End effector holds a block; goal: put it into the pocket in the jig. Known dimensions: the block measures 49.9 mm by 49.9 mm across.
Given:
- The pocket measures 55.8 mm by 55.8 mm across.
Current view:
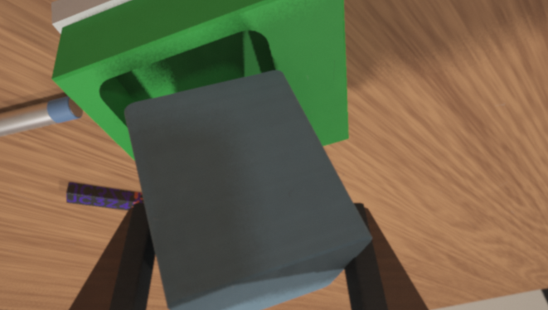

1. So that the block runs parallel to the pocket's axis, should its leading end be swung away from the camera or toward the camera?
Away
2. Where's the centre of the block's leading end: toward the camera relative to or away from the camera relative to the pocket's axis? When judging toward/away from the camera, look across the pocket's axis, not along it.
Away
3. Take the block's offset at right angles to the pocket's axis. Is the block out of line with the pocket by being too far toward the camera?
No
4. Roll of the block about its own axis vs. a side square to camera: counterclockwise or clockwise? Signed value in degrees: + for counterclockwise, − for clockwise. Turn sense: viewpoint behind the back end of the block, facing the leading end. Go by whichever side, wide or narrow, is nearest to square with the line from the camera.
-8
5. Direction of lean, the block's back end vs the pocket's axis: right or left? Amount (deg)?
Right, 10 degrees
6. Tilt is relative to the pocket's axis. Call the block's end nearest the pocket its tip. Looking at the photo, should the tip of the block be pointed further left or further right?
It should be pointed further right.
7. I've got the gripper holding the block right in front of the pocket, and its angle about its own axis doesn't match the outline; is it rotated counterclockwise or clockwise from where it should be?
It's rotated 16° clockwise from where it should be.
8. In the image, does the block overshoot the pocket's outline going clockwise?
Yes.
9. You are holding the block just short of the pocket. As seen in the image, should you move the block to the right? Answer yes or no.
No
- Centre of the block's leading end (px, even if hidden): (212, 137)
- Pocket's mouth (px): (207, 117)
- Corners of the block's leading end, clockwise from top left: (122, 105), (283, 68), (270, 158), (159, 188)
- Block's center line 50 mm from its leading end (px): (259, 267)
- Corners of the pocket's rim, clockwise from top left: (89, 85), (263, 23), (294, 140), (172, 177)
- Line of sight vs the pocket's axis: 46 degrees
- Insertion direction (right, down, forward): [-0.15, -0.85, 0.51]
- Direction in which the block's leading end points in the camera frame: [-0.32, -0.84, 0.44]
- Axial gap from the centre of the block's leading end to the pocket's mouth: 7.6 mm
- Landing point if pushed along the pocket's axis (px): (210, 121)
